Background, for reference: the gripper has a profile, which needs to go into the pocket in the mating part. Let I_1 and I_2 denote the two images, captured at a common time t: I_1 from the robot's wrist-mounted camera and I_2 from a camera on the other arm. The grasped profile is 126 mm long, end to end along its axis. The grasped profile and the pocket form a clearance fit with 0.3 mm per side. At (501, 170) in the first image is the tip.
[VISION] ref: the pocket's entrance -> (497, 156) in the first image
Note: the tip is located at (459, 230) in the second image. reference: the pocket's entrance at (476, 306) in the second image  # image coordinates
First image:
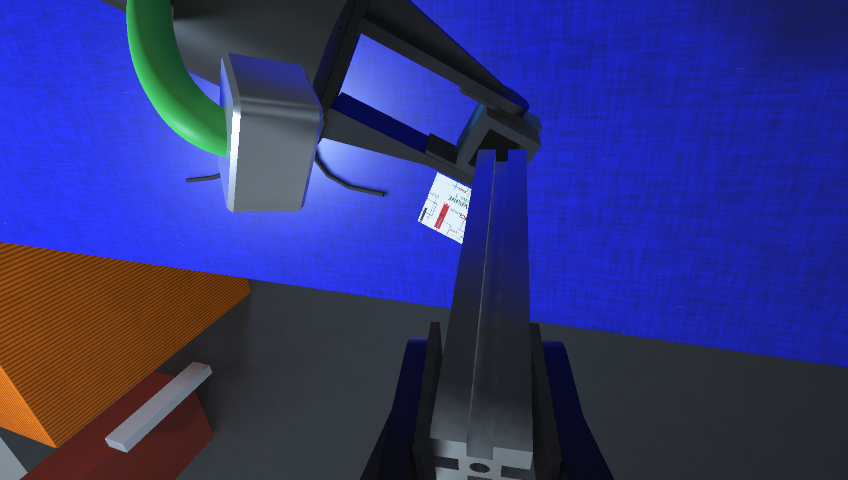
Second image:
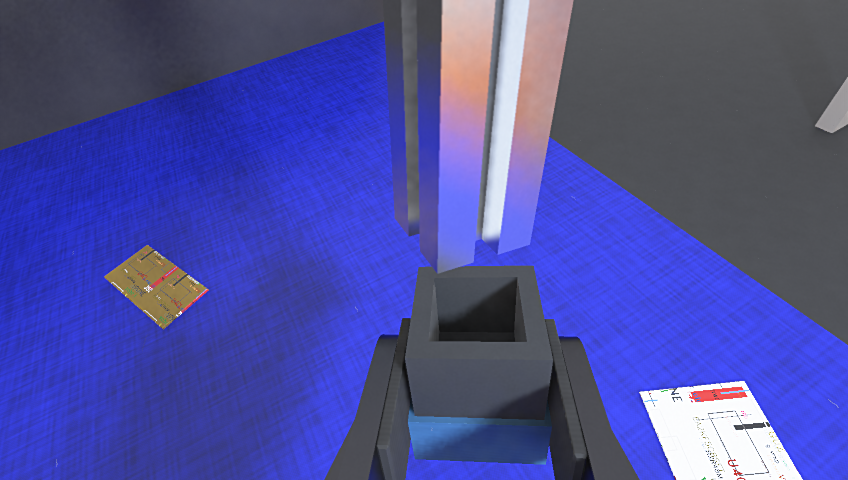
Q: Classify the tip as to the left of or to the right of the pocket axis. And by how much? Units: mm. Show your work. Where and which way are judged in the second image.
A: Tip at (459, 230), pocket at (476, 306)
Gap along the axis ≈ 21.2 mm
Pushed straight in, it lands at (462, 306)
Its miss has a component of 13.7 px left
Scale that way ≈ 4.35 px/mm
Offset = 13.7 / 4.35 = 3.1 mm
Final answer: 3.1 mm left

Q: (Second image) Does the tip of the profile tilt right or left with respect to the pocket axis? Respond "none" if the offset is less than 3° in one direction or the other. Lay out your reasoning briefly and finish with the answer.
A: Tip at (459, 230)
30 mm back along its center line: (467, 76)
If it were straight, that would be at (452, 77)
The difference has a component of 14.9 px right
At about 6.26 px/mm, that's 14.9 / 6.26 = 2.4 mm
Its rear end leans asin(2.4 / 30) = 5° that way, so its tip points left
Final answer: Left

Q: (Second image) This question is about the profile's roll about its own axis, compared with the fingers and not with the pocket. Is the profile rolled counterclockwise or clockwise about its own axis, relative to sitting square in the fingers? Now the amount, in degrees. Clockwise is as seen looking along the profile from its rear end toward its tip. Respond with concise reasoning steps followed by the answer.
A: Across its tip, its midline runs from (414, 243) to (500, 219)
Square in the fingers, that would run from (414, 244) to (500, 218)
So it's rolled about 1° clockwise
Final answer: 1° clockwise

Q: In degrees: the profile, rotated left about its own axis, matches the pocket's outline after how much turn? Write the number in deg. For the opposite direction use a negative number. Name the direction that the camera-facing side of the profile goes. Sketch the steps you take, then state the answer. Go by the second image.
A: Across its tip, its midline runs from (414, 243) to (500, 219)
Matched to the pocket, that would run from (410, 228) to (509, 233)
So it's rolled about 30° right
Final answer: +30
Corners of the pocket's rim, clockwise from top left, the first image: (489, 128), (527, 148), (503, 182), (467, 163)
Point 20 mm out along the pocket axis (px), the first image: (497, 174)
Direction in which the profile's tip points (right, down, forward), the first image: [0.18, -0.62, 0.76]
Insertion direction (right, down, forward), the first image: [0.14, -0.57, 0.81]
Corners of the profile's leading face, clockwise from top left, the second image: (394, 218), (475, 197), (529, 244), (437, 273)
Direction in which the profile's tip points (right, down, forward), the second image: [0.00, 0.81, 0.58]
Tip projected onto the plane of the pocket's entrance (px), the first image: (500, 151)

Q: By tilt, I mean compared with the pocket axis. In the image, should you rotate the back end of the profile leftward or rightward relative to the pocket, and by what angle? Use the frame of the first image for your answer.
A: Rightward, 2°

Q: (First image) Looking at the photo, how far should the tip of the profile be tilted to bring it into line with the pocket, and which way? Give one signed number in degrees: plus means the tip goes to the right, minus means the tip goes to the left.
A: -2°
